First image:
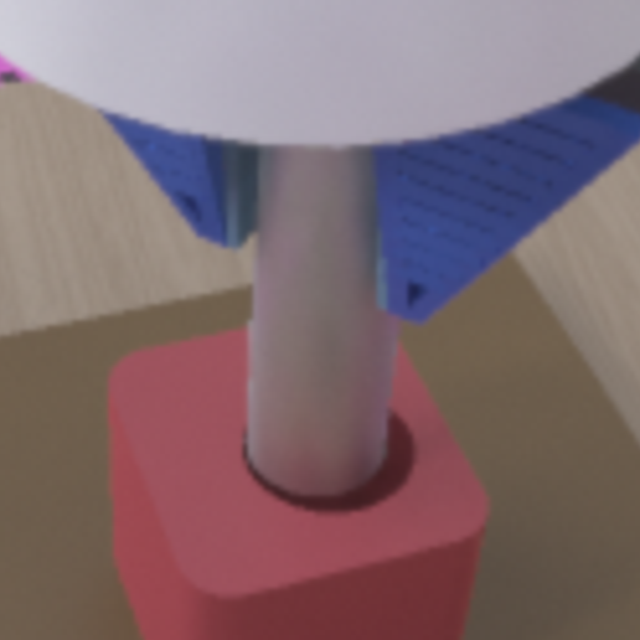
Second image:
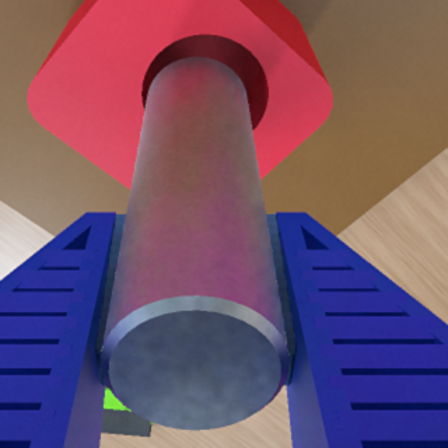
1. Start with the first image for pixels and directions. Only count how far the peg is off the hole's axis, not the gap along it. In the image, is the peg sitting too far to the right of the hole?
No
